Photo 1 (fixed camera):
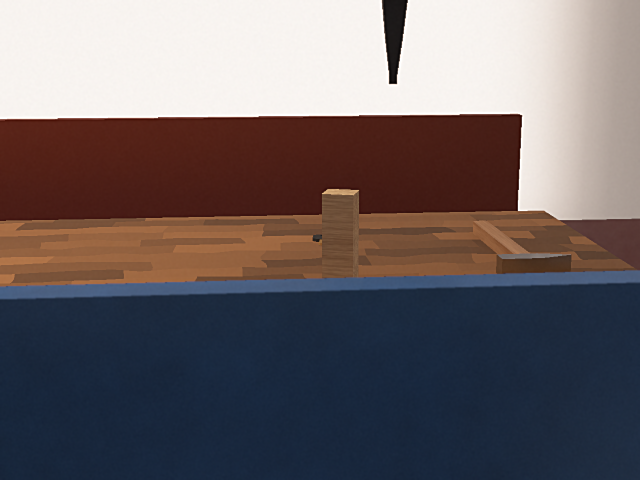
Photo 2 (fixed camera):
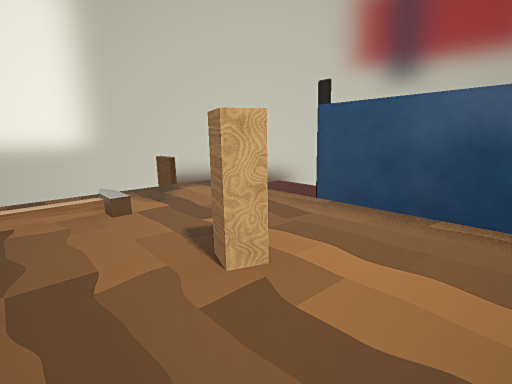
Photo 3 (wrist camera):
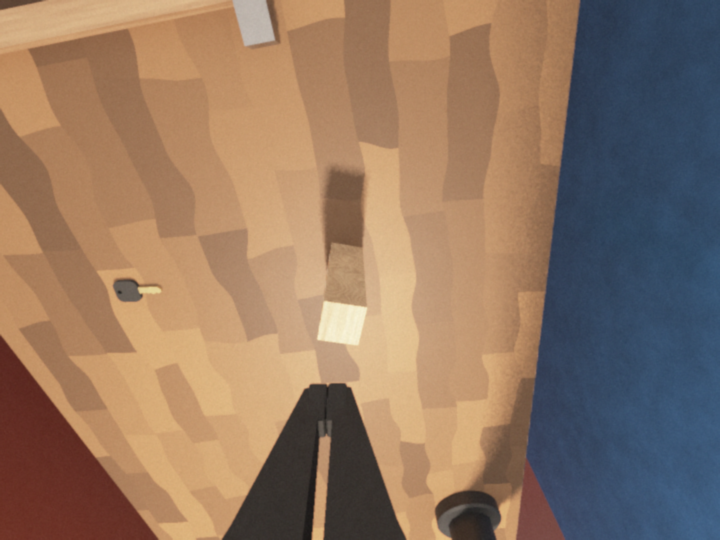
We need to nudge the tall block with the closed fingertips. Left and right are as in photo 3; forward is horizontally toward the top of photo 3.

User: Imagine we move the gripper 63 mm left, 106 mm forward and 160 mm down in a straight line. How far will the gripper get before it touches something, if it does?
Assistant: All the way
